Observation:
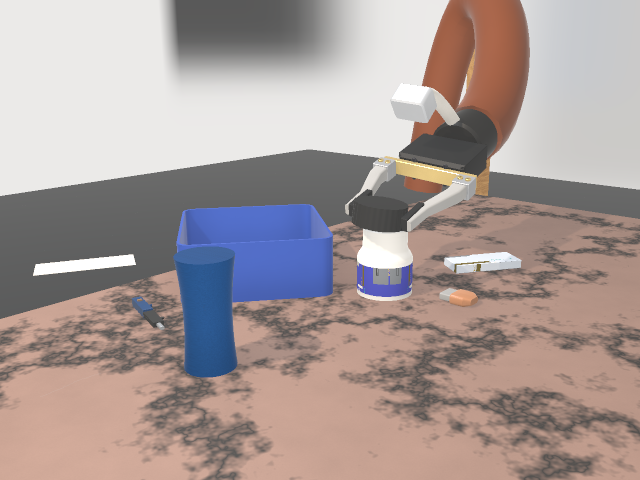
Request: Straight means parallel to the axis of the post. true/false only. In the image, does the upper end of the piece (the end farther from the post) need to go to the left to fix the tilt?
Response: true
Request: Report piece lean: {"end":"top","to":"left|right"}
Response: {"end":"top","to":"right"}
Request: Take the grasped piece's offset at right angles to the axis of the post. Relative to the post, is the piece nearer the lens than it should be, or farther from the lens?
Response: Nearer
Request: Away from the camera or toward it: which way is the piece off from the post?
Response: toward
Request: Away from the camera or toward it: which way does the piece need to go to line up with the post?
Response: away
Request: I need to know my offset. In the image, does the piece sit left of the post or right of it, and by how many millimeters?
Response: Left of it, 6.5 mm
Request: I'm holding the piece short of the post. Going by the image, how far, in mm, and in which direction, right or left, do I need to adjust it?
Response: 6.5 mm, right
